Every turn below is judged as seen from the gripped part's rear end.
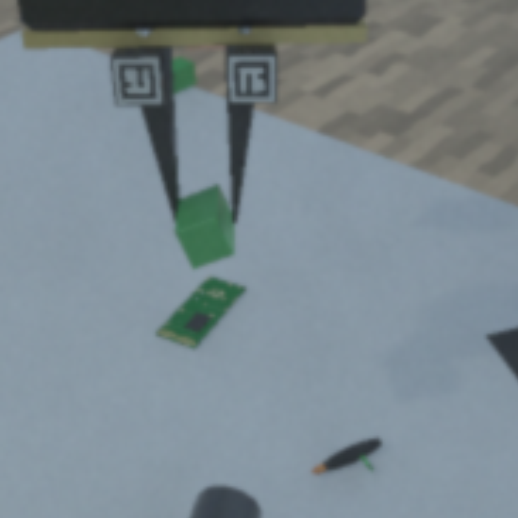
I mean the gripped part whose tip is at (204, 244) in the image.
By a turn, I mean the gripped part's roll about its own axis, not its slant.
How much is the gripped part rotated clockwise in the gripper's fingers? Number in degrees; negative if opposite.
21
